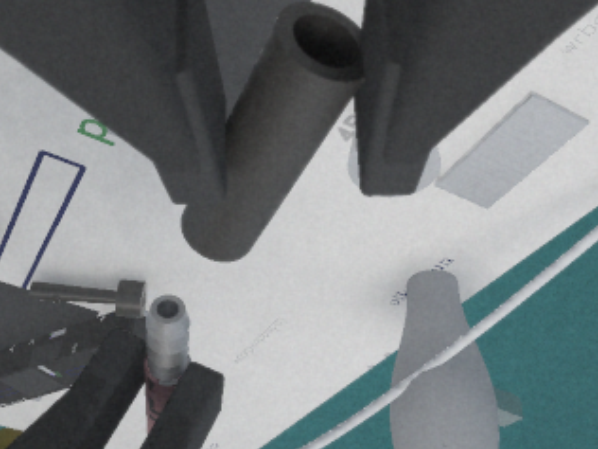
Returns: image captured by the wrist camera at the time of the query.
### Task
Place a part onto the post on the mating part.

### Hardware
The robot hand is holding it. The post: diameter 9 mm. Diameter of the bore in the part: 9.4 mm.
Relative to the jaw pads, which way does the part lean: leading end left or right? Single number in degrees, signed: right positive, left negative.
-23
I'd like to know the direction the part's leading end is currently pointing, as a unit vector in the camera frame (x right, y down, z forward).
[-0.38, 0.51, 0.77]
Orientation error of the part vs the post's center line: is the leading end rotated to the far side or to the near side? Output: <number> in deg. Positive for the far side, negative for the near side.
8
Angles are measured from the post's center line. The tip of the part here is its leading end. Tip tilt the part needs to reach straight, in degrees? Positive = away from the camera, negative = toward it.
-8°
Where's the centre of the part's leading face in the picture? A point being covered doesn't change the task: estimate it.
(218, 229)
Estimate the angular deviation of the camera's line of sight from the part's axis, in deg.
36°
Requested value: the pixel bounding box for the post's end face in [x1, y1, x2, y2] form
[150, 294, 185, 323]
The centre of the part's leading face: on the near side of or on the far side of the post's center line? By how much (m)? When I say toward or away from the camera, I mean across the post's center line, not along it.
Far side, 0.002 m
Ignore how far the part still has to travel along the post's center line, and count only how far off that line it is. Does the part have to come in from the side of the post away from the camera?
Yes
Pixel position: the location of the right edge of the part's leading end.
(254, 235)
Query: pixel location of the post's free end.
(167, 308)
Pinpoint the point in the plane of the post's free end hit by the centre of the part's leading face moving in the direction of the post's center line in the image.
(212, 303)
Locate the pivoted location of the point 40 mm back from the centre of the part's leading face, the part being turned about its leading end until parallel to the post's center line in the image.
(232, 42)
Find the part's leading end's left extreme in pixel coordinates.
(180, 222)
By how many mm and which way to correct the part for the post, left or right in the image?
9 mm left
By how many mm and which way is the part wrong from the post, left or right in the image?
9 mm right
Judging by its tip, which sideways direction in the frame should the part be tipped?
Right
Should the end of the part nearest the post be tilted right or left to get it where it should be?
right
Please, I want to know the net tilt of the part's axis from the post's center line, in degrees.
16°
